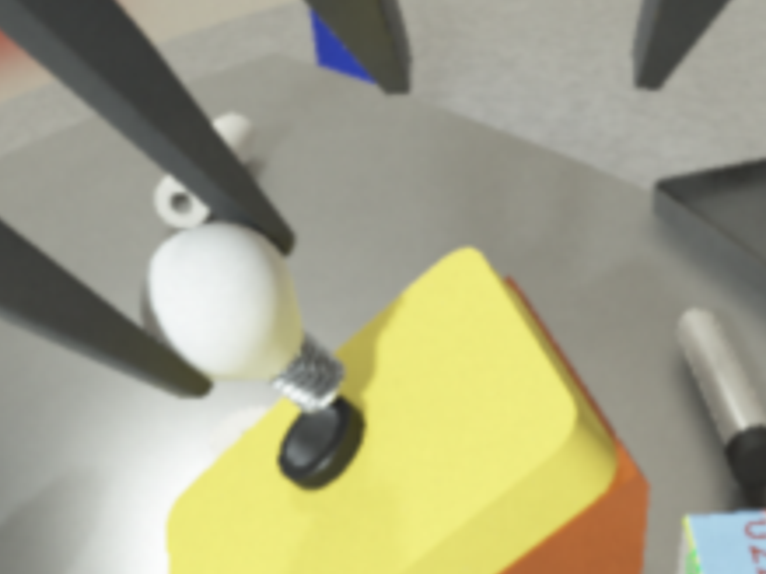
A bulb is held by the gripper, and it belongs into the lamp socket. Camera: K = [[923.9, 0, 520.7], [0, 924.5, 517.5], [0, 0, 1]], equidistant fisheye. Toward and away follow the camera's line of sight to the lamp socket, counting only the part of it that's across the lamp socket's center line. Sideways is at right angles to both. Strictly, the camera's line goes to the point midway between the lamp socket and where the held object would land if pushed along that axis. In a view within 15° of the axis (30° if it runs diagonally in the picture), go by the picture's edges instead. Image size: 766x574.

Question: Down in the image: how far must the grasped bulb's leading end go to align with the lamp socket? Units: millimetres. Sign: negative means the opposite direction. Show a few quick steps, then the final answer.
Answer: Leading end at (323, 387), lamp socket at (311, 435)
Gap along the axis ≈ 4.8 mm
Pushed straight in, it lands at (335, 396)
Its miss has a component of 45.2 px up in the image
Scale that way ≈ 3.78 px/mm
Offset = 45.2 / 3.78 = 12.0 mm
=> 12.0

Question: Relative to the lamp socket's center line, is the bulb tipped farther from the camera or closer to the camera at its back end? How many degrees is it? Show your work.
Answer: If it were straight, the bulb would be seen about 60° from end-on
It's seen about 60° from end-on
Its back end leans 60 - 60 = 0°
=> 0 degrees
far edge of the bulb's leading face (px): (311, 378)
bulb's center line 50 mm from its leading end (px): (184, 274)
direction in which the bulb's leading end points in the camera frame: [0.54, 0.46, 0.71]
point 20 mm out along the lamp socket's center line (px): (258, 395)
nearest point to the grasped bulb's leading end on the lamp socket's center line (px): (299, 426)
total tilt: 0 degrees
